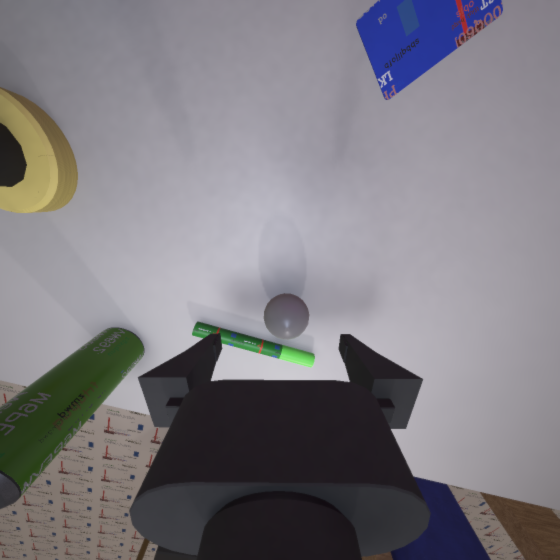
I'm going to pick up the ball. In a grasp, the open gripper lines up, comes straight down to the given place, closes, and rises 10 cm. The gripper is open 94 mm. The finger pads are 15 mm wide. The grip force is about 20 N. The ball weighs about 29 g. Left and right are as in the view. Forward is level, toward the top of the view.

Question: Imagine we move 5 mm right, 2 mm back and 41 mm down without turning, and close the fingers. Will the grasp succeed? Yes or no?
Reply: Yes

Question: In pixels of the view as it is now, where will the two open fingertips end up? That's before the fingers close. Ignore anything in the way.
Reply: (237, 316) and (332, 316)

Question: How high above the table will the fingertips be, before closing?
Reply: 24 mm
